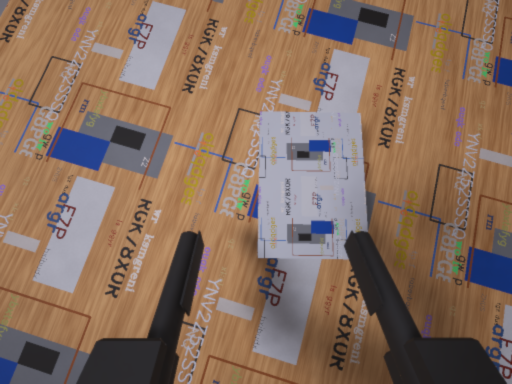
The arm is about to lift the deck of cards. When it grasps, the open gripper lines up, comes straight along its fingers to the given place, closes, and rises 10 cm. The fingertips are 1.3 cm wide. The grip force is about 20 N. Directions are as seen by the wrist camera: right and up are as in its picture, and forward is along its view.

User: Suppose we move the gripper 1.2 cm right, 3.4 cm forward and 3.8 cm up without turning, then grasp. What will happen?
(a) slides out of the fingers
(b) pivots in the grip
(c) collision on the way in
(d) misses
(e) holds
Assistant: c

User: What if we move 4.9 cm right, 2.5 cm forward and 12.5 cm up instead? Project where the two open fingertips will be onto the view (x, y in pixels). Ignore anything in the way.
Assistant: (292, 26) and (409, 27)

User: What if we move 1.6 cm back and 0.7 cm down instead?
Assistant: (193, 262) and (363, 262)

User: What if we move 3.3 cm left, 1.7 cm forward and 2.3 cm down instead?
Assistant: (153, 270) and (277, 270)
